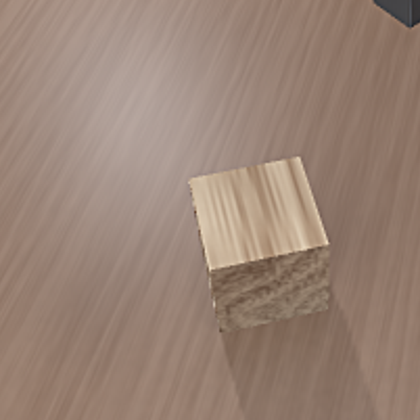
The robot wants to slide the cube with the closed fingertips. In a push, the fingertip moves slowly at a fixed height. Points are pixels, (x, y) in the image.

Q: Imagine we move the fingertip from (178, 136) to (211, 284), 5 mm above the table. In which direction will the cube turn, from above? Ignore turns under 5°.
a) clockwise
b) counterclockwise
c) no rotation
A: b

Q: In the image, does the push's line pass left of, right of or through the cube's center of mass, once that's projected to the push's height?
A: Left of it

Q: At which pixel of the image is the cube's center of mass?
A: (259, 245)

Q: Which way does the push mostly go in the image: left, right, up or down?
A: down
